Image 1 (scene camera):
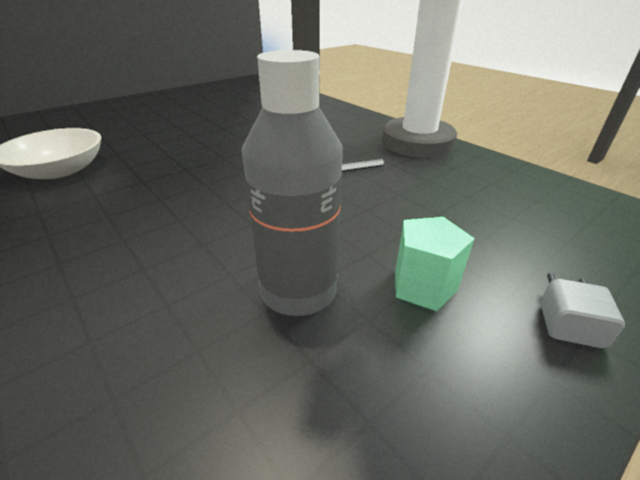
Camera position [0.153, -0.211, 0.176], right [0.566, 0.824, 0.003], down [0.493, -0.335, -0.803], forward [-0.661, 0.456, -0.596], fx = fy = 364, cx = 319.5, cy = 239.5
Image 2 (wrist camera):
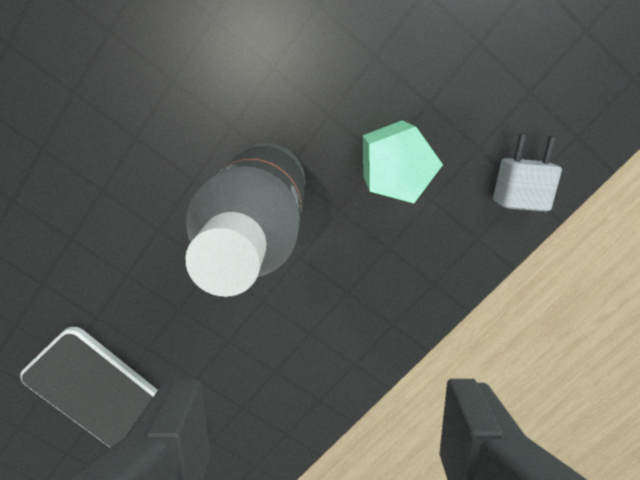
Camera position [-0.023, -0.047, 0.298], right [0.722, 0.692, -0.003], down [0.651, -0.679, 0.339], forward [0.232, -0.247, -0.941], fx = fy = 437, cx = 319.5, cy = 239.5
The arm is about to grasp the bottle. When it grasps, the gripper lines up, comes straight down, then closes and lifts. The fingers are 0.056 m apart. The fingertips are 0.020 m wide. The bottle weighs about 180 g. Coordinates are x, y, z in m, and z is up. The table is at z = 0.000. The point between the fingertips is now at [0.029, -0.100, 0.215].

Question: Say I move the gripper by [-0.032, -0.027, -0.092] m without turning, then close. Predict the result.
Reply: It's held firmly, and lifts cleanly.
